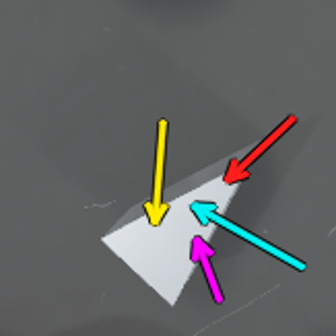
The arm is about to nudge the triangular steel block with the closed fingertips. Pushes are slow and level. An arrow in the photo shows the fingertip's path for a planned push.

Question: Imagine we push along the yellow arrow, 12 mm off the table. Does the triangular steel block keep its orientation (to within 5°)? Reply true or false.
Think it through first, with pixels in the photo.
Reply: The push goes from [163, 122] to [155, 221].
In the photo, it goes mostly down.
The center of mass is at [183, 221].
The push's line passes left of the center of mass.
Pushing down, left of the center of mass, turns it counterclockwise.
Answer: false
